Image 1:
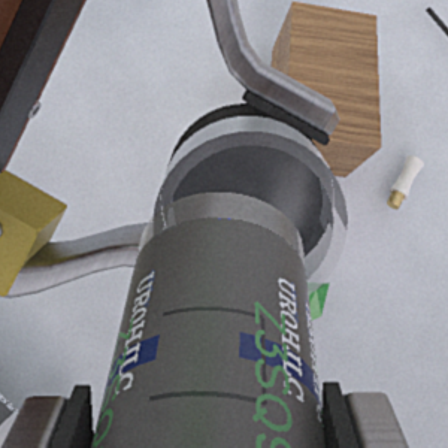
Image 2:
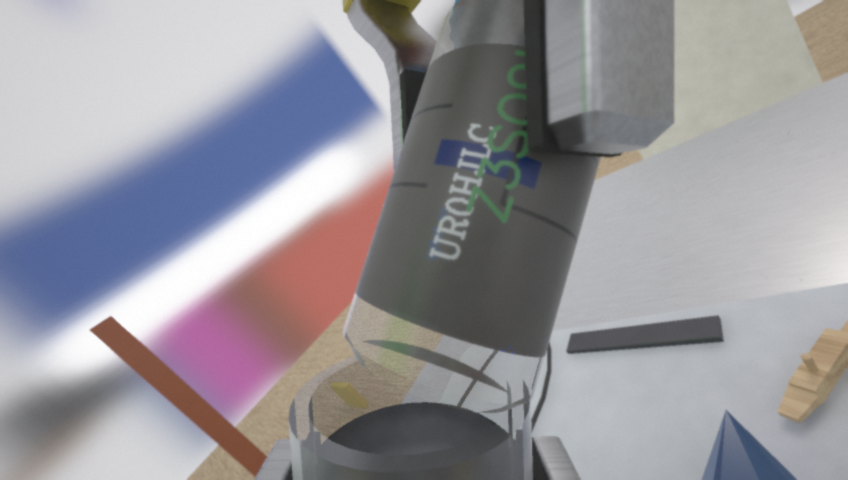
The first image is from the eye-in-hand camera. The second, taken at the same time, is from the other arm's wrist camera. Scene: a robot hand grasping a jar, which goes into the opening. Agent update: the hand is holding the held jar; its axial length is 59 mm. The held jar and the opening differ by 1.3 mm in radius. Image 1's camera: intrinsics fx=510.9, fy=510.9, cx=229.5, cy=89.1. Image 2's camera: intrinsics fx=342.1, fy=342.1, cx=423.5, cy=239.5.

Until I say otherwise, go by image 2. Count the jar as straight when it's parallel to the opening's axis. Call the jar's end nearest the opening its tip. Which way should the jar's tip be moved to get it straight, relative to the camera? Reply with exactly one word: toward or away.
away
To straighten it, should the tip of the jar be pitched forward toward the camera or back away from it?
The tip should be pitched back away from the camera.
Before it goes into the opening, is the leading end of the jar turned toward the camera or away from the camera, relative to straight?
toward
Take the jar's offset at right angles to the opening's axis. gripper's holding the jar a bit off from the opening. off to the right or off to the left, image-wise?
to the right
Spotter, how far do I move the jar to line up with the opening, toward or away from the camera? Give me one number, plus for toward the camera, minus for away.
-4 mm
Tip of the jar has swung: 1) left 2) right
1
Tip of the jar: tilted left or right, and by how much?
Left by 20°
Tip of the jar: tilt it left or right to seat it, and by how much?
Right by 20°
